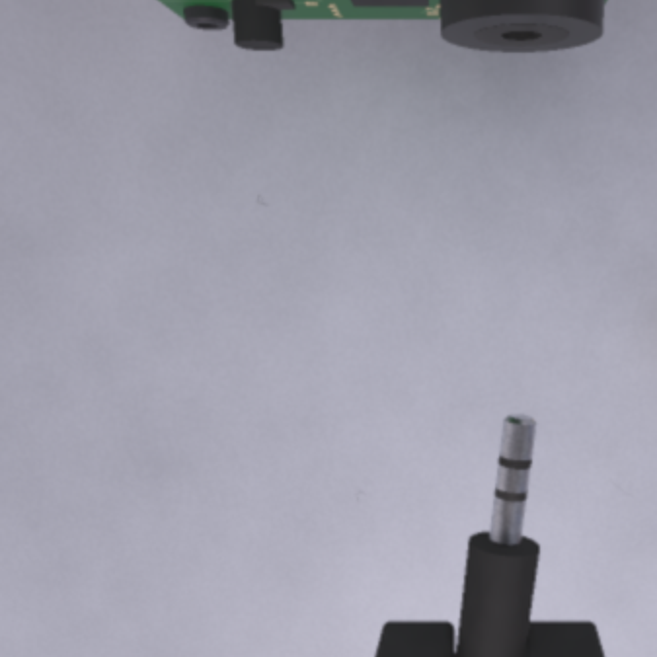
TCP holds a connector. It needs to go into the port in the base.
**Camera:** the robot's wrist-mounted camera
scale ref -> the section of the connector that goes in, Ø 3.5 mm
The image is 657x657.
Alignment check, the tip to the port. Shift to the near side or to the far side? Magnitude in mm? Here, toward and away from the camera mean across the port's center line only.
Far side, 0.5 mm
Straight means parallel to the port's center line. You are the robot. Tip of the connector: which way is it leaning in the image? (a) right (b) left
a
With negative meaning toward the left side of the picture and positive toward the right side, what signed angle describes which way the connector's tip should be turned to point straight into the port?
-6°
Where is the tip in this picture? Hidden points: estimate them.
(520, 416)
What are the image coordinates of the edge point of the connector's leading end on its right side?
(532, 417)
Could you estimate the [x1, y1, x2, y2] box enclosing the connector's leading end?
[509, 413, 532, 419]
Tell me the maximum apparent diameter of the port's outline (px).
42 px
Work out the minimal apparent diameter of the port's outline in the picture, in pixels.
10 px
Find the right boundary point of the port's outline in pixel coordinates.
(542, 34)
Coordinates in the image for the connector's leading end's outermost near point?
(520, 418)
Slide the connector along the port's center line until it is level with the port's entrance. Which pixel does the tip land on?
(526, 33)
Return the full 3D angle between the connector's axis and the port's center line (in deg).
6°
